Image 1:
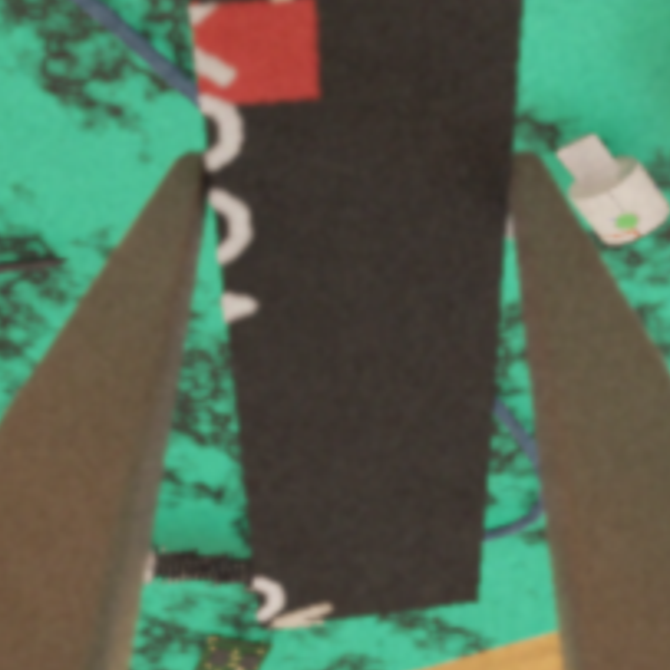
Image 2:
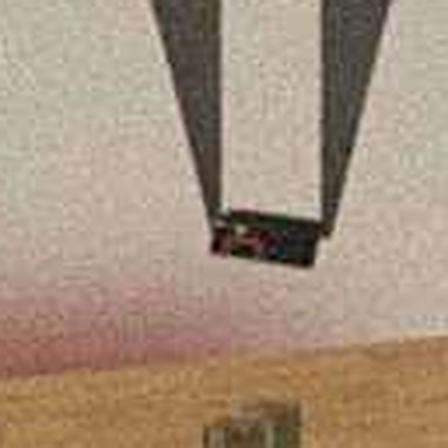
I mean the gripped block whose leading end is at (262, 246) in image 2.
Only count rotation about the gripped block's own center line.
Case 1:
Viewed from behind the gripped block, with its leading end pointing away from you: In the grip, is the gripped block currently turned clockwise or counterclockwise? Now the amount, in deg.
Counterclockwise, 8°
